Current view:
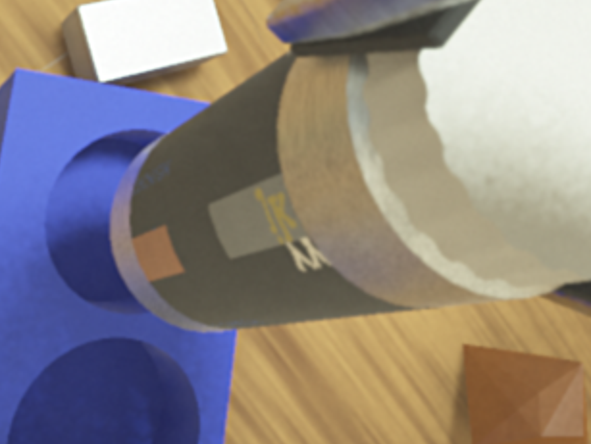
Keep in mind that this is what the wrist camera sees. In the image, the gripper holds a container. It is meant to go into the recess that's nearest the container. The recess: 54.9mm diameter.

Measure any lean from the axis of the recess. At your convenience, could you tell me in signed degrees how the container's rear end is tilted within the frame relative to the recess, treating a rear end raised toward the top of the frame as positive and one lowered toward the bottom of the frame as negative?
+9°
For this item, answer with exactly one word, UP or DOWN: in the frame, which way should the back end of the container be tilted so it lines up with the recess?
DOWN
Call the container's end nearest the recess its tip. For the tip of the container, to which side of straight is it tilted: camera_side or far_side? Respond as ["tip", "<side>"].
["tip", "camera_side"]
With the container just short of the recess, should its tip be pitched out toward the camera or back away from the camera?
Back away from the camera
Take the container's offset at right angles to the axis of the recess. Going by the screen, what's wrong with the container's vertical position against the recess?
It's low
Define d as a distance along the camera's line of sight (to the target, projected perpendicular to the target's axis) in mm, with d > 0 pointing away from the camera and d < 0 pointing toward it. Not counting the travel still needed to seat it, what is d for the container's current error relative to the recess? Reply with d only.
1.4
